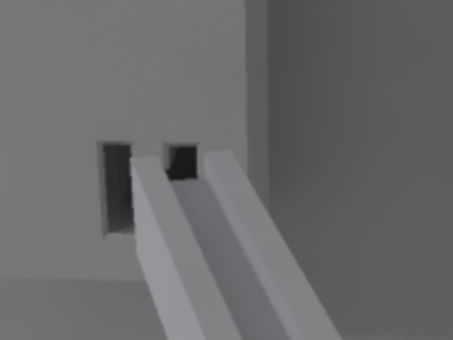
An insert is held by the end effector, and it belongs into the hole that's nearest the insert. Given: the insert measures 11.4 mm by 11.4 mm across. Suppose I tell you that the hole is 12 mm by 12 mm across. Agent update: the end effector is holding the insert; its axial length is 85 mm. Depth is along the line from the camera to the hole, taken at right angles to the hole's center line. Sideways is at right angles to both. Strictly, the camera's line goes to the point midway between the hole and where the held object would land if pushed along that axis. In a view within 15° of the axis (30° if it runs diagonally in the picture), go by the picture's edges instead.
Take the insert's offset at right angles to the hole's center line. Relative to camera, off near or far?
Near

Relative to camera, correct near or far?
Far

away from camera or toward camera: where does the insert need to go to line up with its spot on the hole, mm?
away from camera, 9.4 mm

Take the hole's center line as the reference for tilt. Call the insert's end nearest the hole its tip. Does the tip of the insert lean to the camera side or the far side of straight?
It leans to the far side, by 8°.

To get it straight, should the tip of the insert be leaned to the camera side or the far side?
Lean it 8° to the camera side.

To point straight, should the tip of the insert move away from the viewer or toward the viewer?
toward

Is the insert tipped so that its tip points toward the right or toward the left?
Its tip points toward the left.

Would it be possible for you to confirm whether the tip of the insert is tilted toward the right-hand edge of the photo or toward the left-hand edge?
It is tilted toward the left-hand edge.

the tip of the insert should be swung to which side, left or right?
right

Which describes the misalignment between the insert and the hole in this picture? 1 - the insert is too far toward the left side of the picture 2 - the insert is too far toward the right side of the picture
2
